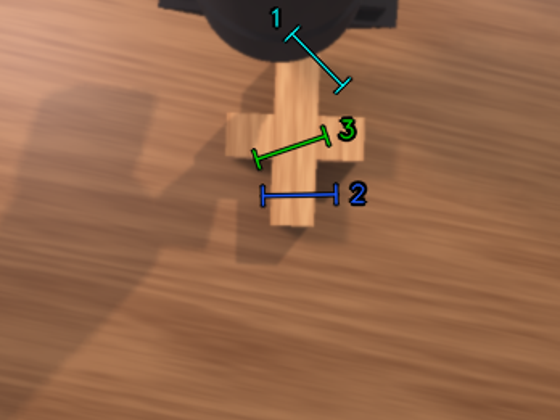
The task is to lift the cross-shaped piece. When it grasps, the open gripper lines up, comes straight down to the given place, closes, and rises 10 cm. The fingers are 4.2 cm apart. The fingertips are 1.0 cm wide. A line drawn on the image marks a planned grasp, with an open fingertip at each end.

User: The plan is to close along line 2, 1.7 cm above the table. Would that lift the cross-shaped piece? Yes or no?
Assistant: Yes
